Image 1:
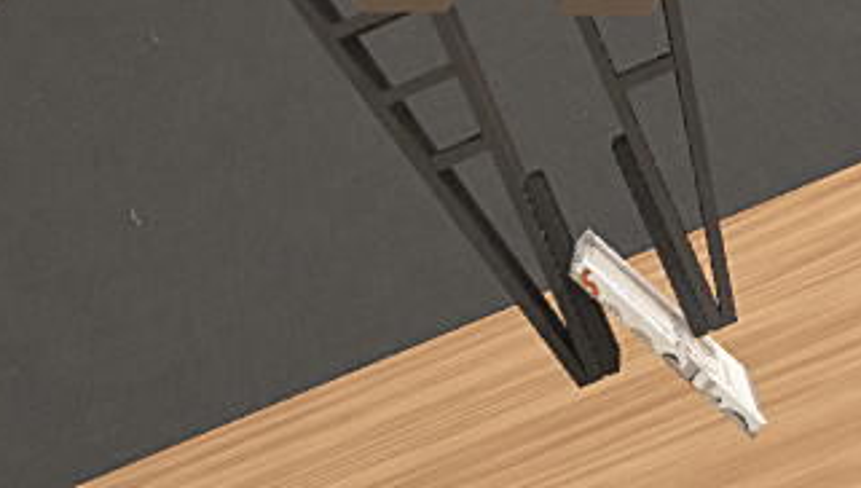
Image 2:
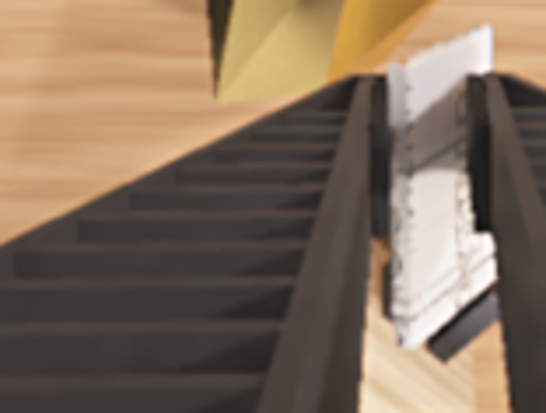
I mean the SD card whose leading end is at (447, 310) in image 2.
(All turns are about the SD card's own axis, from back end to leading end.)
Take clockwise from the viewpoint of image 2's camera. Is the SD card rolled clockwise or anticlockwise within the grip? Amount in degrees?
25° clockwise
